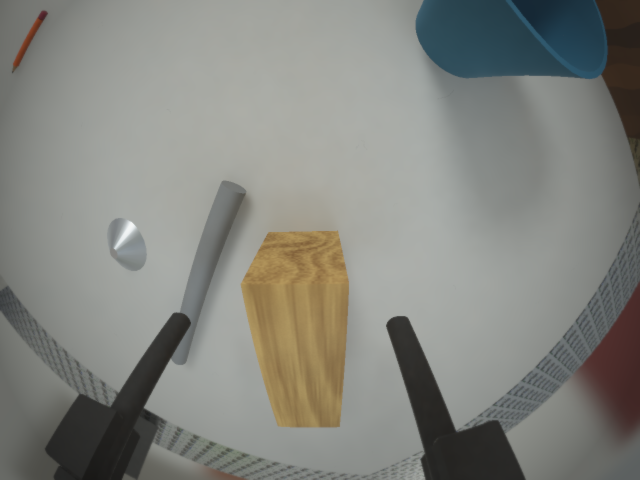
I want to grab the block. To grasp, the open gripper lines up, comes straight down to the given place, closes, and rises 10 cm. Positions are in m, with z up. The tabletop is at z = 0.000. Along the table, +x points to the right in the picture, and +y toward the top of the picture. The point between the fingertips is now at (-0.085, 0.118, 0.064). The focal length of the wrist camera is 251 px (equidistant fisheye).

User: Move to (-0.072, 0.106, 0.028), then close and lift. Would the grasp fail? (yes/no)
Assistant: no

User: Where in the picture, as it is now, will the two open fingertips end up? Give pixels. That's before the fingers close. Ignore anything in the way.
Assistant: (237, 301) and (390, 300)

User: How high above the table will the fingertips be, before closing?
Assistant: 0.028 m

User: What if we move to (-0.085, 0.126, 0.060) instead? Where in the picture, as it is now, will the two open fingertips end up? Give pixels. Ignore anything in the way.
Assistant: (190, 302) and (386, 304)

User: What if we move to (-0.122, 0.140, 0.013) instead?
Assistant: (171, 241) and (311, 239)

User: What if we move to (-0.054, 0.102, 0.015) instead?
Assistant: (269, 295) and (409, 291)

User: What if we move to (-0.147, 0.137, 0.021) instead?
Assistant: (139, 250) and (267, 250)

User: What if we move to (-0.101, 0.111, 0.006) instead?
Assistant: (208, 275) and (342, 276)

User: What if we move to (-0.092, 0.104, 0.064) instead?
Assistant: (188, 337) and (369, 344)
